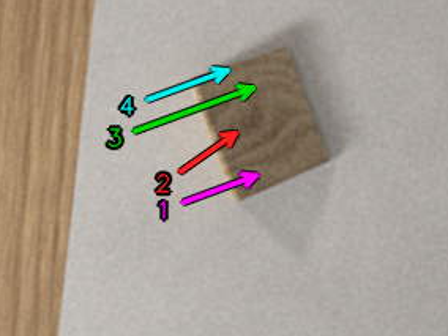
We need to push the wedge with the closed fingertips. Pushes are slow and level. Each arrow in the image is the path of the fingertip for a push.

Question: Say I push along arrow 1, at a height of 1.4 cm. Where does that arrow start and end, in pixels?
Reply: From (183, 202) to (256, 175)

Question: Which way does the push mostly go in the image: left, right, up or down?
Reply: right

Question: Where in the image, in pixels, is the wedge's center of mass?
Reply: (247, 126)

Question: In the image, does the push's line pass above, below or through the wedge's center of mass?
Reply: Below it

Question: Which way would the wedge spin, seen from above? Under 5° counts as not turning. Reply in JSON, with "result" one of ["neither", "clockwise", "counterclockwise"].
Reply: {"result": "counterclockwise"}
